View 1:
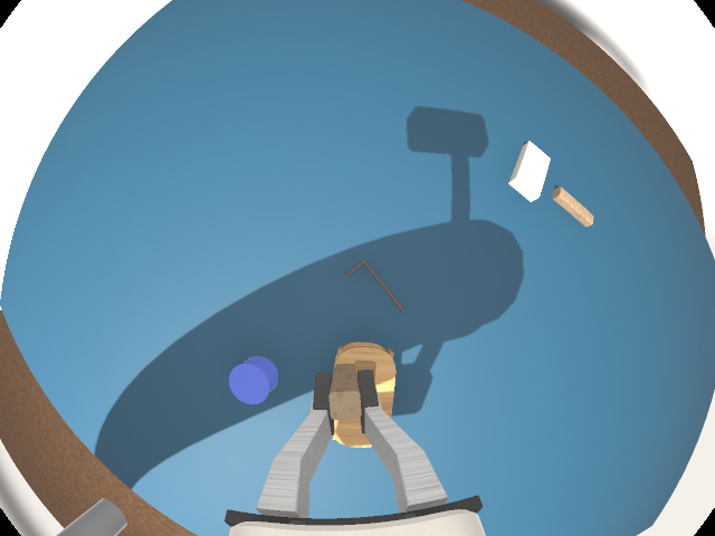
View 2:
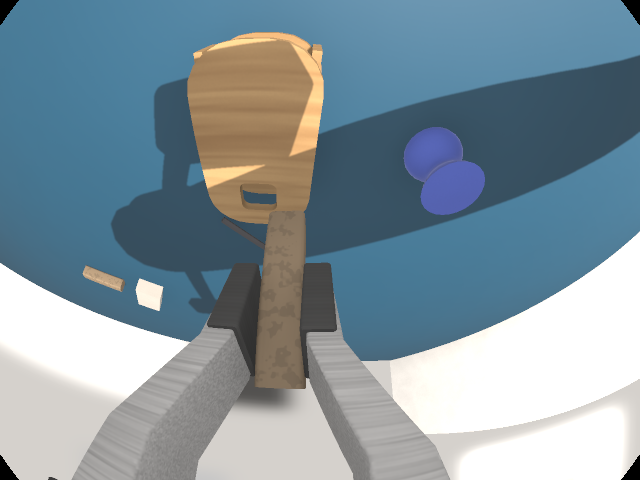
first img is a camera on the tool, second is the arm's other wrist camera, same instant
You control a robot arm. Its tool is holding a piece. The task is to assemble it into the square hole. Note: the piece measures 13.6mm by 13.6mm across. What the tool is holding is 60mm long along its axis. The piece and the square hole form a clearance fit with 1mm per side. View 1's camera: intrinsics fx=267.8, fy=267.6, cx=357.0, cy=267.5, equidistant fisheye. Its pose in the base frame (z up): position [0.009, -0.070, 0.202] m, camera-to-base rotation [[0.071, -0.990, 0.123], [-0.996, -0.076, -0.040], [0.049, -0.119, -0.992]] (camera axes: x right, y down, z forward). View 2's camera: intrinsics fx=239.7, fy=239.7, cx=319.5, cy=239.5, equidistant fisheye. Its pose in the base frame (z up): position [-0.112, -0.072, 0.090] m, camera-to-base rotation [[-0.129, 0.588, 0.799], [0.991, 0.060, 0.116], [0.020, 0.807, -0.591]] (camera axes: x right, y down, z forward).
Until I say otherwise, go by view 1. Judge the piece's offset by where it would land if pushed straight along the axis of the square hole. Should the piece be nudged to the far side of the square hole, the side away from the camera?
Yes
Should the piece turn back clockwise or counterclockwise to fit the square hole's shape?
clockwise
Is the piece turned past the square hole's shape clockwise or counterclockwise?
counterclockwise
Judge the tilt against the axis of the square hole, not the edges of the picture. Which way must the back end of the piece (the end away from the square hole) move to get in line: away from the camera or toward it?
Away from the camera
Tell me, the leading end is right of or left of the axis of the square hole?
Left
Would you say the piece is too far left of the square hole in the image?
Yes
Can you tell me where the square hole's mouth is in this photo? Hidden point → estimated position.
(364, 371)
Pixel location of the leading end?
(345, 373)
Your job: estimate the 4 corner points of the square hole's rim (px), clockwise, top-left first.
(354, 360), (376, 361), (374, 381), (352, 380)
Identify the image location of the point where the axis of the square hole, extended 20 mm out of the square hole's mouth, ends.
(366, 379)
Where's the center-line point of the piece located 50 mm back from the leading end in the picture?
(345, 398)
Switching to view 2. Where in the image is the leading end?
(288, 222)
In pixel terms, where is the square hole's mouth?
(258, 197)
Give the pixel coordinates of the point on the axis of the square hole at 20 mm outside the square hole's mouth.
(251, 234)
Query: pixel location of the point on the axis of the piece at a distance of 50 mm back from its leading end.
(282, 355)
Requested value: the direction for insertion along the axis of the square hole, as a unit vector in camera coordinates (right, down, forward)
[-0.02, -0.81, 0.59]
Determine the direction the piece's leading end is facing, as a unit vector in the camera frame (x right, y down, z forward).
[-0.02, -0.82, 0.57]
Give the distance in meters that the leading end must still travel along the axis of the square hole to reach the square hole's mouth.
0.0122 m
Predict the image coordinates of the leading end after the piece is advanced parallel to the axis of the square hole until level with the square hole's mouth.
(290, 200)
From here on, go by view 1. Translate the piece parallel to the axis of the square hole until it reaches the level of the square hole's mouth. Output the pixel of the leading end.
(345, 368)
